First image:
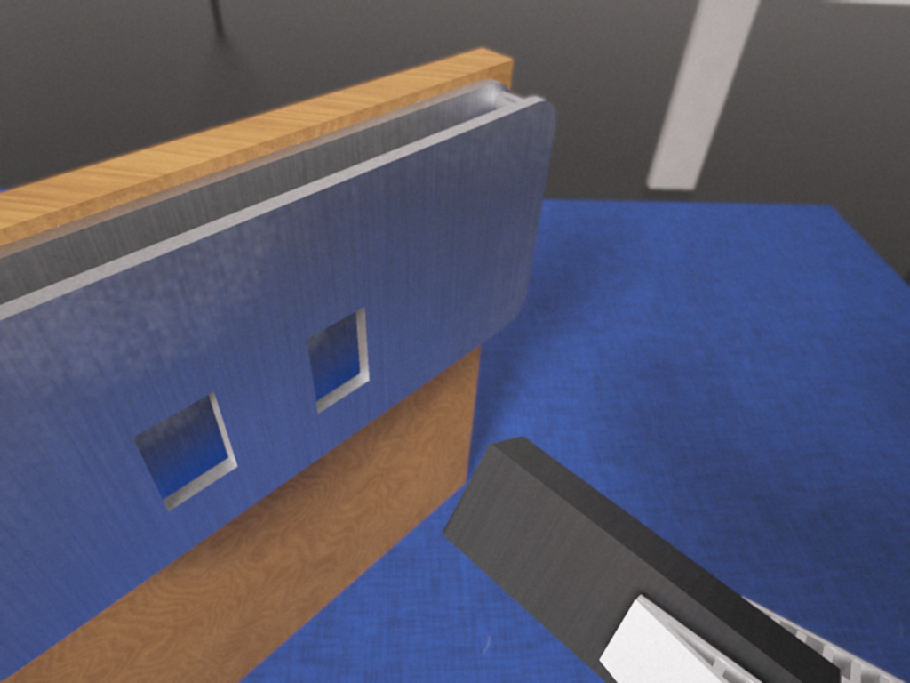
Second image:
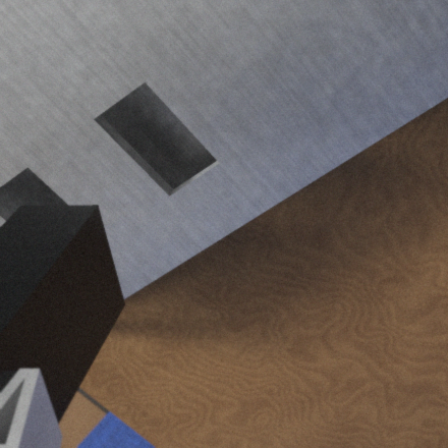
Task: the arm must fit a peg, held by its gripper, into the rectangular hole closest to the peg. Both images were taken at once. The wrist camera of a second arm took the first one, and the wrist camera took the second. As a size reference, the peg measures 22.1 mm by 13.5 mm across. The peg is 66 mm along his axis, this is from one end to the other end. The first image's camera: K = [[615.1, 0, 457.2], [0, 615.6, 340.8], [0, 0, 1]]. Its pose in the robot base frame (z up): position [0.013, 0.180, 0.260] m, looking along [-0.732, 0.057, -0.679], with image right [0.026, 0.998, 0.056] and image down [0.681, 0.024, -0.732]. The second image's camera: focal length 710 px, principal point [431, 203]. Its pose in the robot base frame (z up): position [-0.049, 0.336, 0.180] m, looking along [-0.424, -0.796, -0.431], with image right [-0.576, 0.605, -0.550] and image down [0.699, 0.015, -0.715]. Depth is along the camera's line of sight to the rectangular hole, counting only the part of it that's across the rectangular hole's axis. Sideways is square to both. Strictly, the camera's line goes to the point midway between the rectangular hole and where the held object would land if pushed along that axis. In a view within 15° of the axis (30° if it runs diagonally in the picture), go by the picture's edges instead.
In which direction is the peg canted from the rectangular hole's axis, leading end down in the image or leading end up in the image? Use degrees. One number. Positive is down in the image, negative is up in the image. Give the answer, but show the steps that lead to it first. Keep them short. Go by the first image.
Leading end at [481, 482]
30 mm back along its center line: [604, 582]
If it were straight, that would be at [604, 582]
The difference has a component of 0.0 px down in the image
At about 5.56 px/mm, that's 0.0 / 5.56 = 0.0 mm
Its back end leans asin(0.0 / 30) = 0° that way
Answer: 0
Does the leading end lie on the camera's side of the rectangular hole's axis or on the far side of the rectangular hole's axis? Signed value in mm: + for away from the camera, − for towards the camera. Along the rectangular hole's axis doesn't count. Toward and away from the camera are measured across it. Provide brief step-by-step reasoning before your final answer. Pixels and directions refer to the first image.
The first image: leading end at [481, 482], rectangular hole at [340, 361]
The second image: leading end at [76, 255], rectangular hole at [157, 141]
Let g be the gap along the axis, d the offset away from the first image's camera, and s the offset downward in the first image
s ≈ 1.1 mm
In the first image it looks 38.0 mm out along the axis: 0.81 g + 0.59 d = 38.0
In the second image it looks 0.2 mm across the axis (right is positive): 0.97 d + 0.24 s = 0.2
Solving: g = 47.0 mm, d = -0.1 mm
Answer: -0.1
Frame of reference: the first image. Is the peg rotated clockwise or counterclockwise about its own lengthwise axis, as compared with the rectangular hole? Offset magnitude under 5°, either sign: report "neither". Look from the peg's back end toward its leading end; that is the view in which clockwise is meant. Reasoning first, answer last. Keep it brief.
Across its leading end, its midline runs from [460, 523] to [504, 440]
Matched to the rectangular hole, that would run from [477, 510] to [486, 451]
So it's rolled about 33° clockwise
Answer: clockwise
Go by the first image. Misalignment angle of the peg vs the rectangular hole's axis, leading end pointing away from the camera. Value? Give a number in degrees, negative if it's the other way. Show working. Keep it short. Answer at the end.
If it were straight, the peg would be seen about 71° from end-on
It's seen about 71° from end-on
Its back end leans 71 - 71 = 0°
Answer: 0
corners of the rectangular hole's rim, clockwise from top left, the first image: [306, 339], [364, 306], [369, 380], [317, 413]
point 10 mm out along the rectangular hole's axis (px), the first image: [367, 383]
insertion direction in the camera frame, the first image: [-0.73, -0.50, 0.48]
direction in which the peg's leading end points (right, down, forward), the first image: [-0.73, -0.50, 0.48]
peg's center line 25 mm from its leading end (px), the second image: [9, 347]
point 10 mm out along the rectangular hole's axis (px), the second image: [144, 160]
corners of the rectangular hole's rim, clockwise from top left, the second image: [93, 119], [144, 82], [219, 163], [169, 196]
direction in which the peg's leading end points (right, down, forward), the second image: [-0.02, -0.50, 0.86]
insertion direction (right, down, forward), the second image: [-0.02, -0.50, 0.86]
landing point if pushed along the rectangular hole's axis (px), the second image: [156, 145]
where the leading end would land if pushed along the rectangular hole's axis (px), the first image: [337, 364]
